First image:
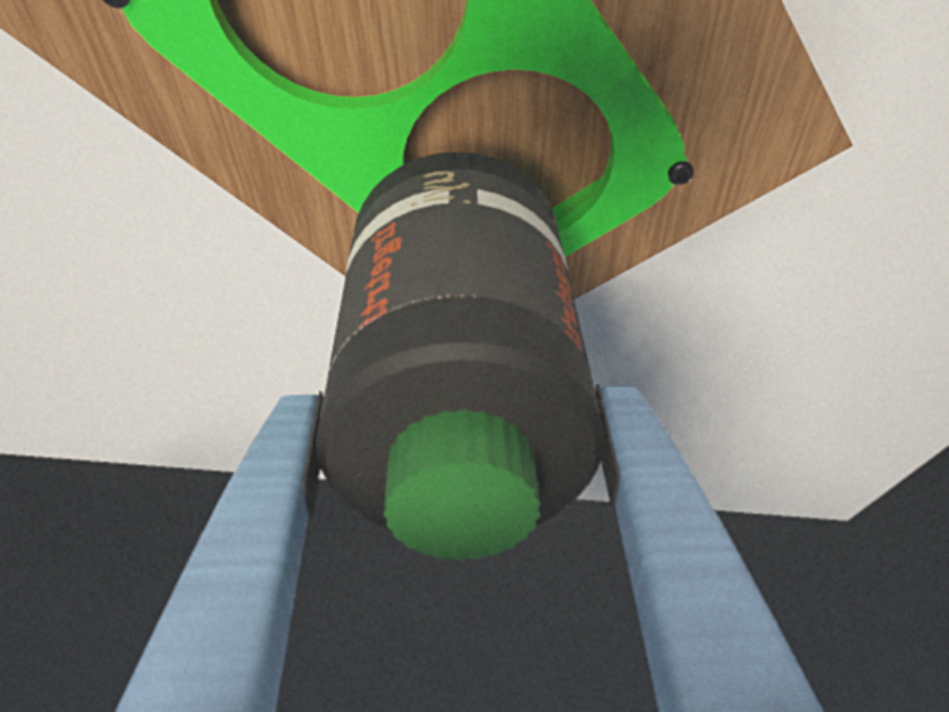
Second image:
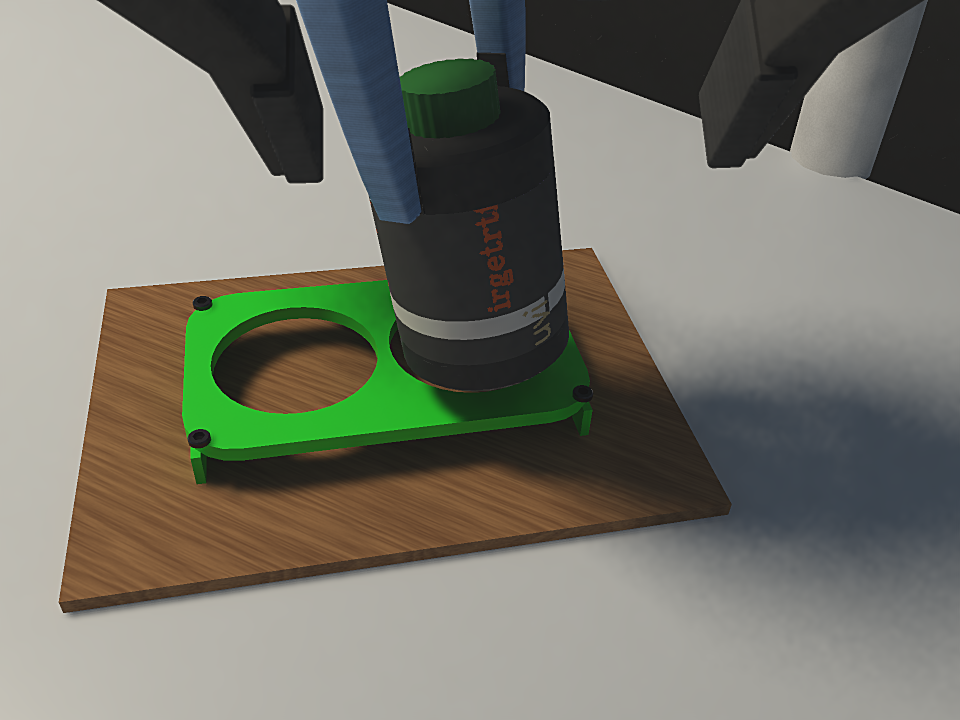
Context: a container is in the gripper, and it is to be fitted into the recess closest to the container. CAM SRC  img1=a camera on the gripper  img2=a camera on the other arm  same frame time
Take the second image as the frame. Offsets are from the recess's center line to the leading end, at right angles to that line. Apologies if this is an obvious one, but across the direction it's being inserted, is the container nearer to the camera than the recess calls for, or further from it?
nearer
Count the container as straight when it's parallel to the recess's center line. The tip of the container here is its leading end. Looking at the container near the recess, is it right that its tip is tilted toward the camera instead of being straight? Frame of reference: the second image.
Yes
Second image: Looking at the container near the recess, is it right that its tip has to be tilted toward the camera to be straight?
No
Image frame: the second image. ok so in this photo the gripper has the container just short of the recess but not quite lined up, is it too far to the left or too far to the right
too far to the right
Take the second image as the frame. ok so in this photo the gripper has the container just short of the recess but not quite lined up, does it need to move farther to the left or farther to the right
farther to the left
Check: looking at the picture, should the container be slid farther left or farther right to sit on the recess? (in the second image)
Farther left
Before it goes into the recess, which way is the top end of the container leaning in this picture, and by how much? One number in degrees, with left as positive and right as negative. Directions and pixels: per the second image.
10°
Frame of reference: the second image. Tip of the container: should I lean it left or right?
Left.
